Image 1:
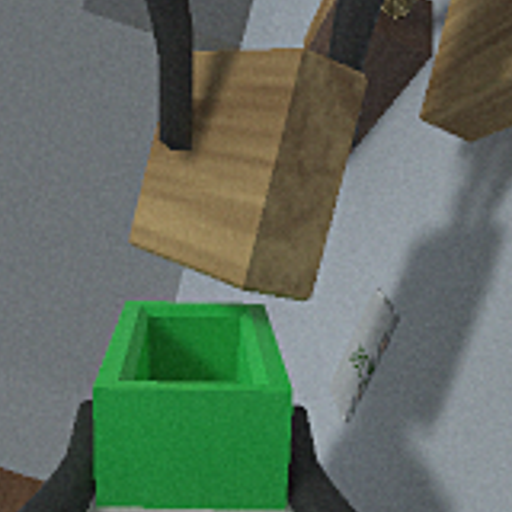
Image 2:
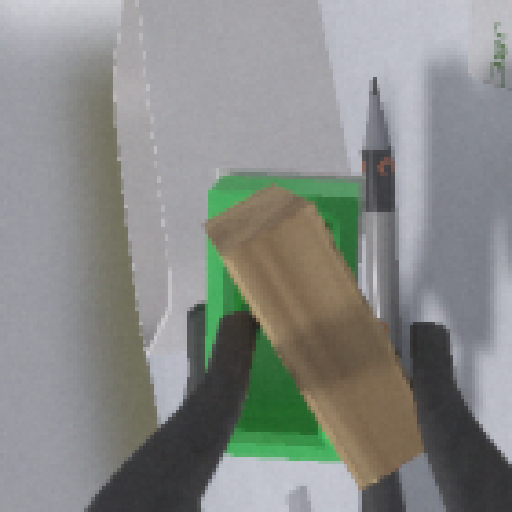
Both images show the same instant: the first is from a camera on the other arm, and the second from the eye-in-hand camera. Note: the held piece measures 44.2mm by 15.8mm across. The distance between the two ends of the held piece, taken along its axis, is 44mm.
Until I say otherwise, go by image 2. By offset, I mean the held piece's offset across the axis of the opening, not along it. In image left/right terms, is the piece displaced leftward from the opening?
No

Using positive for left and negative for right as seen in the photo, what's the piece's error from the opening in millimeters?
-1.2 mm

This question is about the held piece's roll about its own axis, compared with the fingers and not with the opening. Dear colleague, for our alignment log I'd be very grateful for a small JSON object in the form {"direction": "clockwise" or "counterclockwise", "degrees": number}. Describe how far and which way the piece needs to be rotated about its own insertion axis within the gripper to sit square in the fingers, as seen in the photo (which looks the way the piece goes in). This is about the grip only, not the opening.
{"direction": "clockwise", "degrees": 32}

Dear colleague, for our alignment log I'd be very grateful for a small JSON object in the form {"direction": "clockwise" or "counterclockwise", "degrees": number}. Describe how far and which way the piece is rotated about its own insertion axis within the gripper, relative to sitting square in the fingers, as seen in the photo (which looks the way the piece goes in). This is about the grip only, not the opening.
{"direction": "counterclockwise", "degrees": 32}

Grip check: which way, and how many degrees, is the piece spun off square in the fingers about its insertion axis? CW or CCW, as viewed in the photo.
CCW 32°

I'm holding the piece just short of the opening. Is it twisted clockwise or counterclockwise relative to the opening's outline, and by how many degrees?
Counterclockwise, 31 degrees.

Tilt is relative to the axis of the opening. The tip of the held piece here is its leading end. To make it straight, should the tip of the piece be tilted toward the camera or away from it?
The tip should be tilted 8° toward the camera.

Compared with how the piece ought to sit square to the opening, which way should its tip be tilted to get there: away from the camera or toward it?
Toward it

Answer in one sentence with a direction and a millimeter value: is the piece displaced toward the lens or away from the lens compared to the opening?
It is displaced 11.1 mm toward the lens.

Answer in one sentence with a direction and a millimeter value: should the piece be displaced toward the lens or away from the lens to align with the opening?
It should be displaced 11.1 mm away from the lens.

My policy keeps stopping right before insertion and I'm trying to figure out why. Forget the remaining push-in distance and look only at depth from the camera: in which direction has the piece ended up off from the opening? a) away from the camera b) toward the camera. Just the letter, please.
b

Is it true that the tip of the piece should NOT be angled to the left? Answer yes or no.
yes

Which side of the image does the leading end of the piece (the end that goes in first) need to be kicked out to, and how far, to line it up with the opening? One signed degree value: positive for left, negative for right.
-12°
